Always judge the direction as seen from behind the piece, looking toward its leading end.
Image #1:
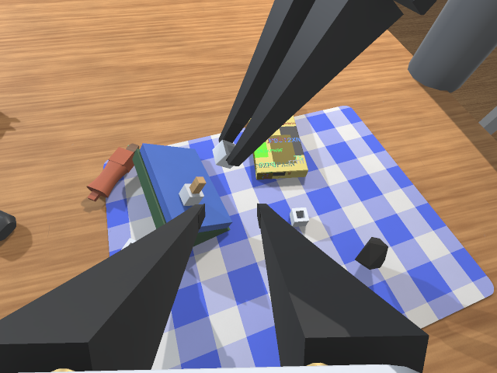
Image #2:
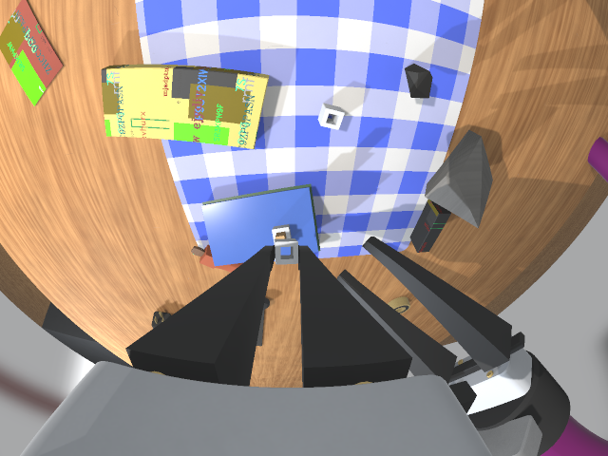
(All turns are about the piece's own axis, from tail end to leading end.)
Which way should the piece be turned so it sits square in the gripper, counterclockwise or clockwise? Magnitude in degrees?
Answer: 0°
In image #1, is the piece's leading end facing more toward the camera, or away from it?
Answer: Away
